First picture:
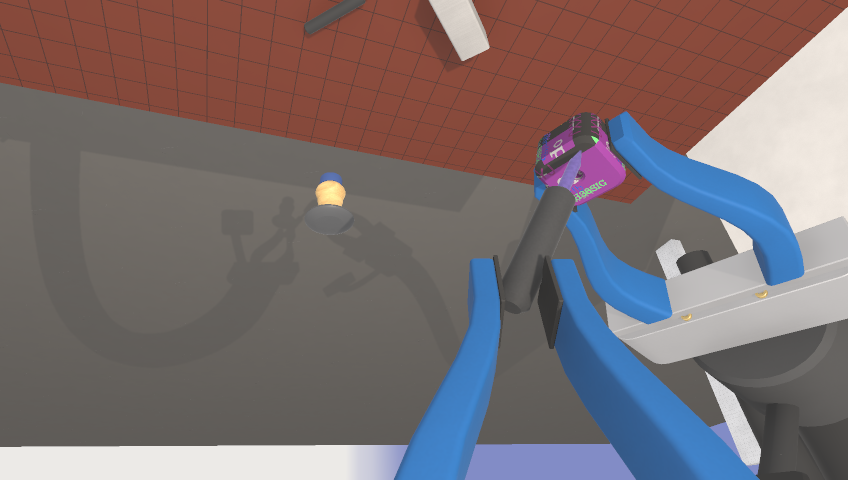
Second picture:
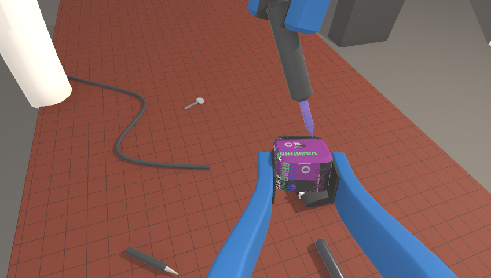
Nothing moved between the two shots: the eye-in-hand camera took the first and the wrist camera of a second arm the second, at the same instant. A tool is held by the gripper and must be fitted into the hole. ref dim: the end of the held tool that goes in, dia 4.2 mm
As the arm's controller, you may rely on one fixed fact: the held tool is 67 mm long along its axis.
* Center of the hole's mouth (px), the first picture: [576, 176]
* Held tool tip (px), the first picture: [580, 151]
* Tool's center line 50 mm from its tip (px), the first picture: [530, 262]
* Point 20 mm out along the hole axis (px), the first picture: [575, 211]
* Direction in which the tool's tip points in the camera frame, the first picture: [0.46, -0.75, 0.47]
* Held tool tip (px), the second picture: [312, 136]
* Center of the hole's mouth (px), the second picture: [299, 145]
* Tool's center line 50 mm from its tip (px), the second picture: [286, 39]
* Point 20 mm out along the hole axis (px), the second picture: [303, 106]
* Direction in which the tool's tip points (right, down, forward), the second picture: [0.32, 0.87, 0.37]
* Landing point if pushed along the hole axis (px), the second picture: [312, 137]
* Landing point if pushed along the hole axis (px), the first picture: [580, 149]
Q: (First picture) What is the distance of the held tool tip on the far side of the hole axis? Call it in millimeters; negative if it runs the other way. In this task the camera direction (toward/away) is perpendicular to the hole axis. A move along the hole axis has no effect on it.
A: -11.8
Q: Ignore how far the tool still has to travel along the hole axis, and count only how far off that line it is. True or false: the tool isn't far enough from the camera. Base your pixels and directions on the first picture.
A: True
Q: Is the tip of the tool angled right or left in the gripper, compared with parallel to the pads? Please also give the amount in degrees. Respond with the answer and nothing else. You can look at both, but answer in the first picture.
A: Right, 26°
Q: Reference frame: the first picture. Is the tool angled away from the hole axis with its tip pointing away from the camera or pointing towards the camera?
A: Towards
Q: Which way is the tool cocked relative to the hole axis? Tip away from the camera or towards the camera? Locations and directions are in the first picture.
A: Towards
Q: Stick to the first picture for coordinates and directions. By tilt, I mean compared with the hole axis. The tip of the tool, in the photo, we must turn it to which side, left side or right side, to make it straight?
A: left
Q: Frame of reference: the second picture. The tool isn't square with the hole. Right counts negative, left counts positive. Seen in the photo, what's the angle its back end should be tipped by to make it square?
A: -18°
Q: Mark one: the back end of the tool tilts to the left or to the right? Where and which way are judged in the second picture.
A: left
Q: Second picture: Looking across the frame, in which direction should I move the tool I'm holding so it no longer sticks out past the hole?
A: To the left.
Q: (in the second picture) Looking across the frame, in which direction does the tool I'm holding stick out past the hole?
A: To the right.
